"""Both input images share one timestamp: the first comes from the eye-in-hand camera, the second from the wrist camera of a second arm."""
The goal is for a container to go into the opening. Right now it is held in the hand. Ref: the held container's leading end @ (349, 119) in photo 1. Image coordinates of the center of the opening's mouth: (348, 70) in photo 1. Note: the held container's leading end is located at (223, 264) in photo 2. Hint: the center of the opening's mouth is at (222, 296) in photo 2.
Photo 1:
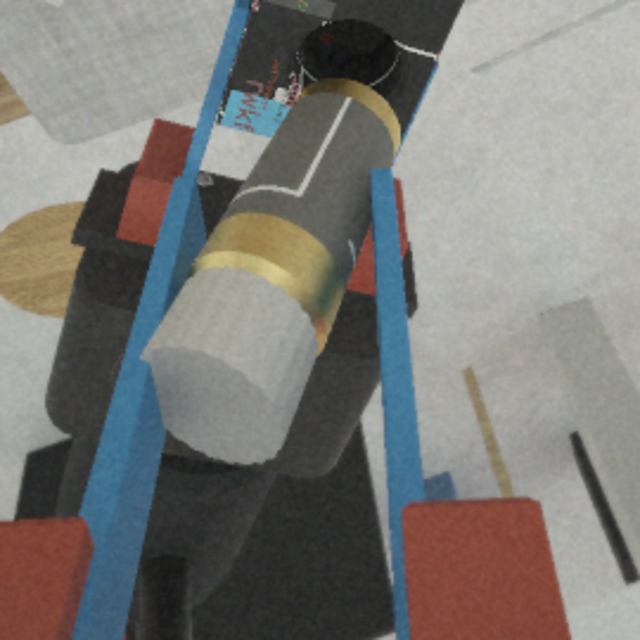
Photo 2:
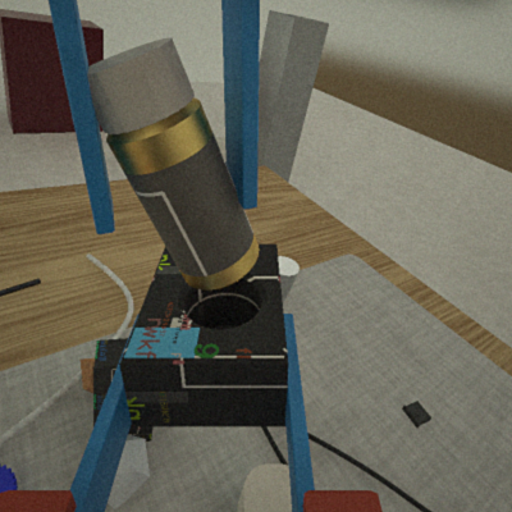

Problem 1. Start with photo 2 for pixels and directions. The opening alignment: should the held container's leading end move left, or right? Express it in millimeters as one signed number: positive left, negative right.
+1
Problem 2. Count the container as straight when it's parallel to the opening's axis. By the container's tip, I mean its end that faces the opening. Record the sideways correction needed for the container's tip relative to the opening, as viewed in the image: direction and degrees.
Left, 18.2°
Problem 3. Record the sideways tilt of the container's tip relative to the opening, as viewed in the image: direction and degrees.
Right, 18.2°
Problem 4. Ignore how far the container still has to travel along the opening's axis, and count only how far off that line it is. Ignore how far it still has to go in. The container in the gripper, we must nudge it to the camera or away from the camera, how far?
Away from the camera, 2 mm.
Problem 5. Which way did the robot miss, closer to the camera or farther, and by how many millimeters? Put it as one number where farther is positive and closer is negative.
-2 mm
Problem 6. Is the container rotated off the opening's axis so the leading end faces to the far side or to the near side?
Far side
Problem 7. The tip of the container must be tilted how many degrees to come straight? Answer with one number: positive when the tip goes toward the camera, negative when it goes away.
+4.6°
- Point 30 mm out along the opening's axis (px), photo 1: (351, 169)
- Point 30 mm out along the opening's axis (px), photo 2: (218, 206)
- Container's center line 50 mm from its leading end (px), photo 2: (141, 95)
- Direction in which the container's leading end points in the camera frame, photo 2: [0.30, 0.81, 0.50]
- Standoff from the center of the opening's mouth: 13 mm
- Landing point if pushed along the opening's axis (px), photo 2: (224, 301)
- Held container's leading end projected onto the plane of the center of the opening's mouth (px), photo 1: (348, 79)
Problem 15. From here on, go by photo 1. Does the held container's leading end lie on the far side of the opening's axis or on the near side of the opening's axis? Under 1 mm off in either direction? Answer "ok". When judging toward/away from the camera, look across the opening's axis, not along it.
Far side
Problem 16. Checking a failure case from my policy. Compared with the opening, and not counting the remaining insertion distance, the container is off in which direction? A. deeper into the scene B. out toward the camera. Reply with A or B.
A
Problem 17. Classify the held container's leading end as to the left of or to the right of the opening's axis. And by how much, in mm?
0 mm
